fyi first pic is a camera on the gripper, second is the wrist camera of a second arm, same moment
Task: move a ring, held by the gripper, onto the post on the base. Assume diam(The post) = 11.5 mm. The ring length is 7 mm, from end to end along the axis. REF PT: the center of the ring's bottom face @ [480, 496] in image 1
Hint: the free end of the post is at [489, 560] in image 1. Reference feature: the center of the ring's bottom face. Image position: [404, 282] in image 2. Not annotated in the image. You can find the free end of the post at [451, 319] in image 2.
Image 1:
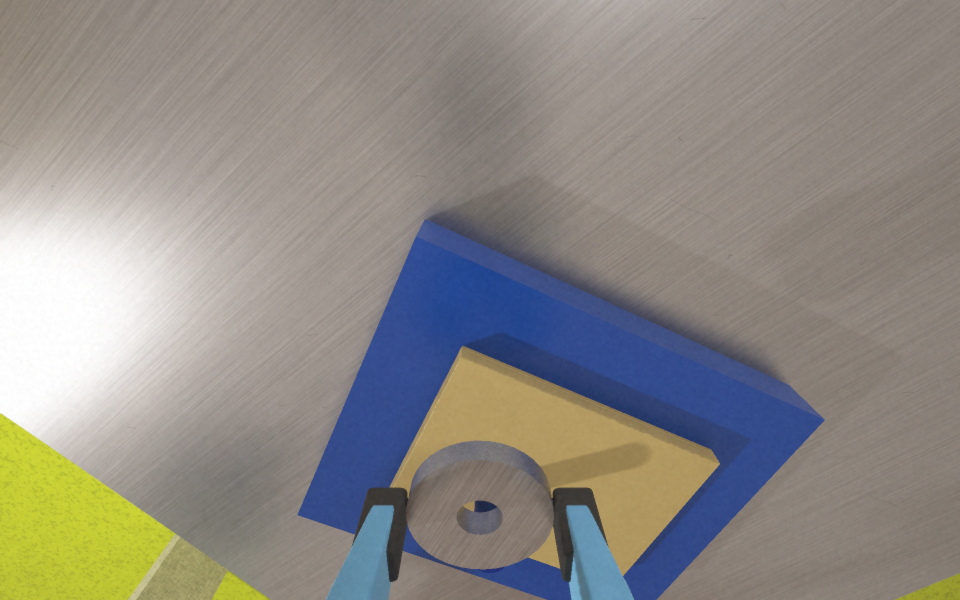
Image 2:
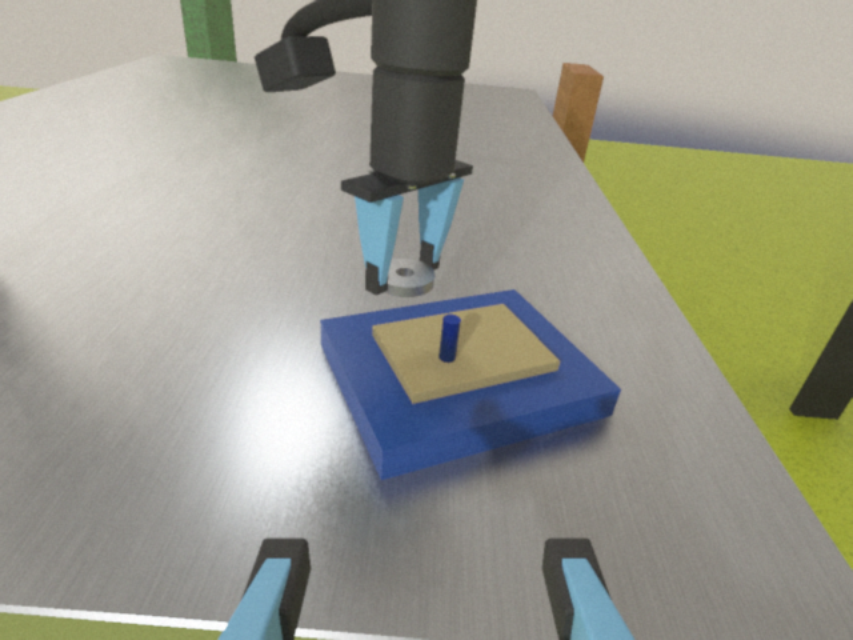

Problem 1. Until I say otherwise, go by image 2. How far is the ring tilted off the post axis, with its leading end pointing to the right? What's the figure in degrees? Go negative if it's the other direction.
0

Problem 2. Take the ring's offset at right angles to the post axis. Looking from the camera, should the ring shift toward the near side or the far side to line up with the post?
Near side

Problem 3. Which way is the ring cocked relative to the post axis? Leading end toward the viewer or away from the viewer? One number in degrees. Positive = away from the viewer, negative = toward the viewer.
0

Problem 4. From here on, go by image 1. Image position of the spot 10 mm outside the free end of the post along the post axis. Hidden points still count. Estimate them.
[489, 590]

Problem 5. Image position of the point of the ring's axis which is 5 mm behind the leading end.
[479, 510]

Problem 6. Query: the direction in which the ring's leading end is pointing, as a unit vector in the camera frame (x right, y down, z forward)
[0.02, -0.40, 0.92]

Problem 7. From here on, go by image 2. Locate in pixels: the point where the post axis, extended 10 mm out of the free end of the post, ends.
[453, 305]

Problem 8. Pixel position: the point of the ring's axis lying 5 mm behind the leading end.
[404, 275]

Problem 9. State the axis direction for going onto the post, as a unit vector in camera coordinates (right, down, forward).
[-0.08, 0.84, 0.54]

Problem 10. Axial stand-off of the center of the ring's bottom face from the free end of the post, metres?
0.0105 m

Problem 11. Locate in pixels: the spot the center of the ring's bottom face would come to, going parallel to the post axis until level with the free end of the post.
[403, 296]

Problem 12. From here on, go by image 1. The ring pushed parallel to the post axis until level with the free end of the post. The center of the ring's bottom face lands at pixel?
[480, 468]
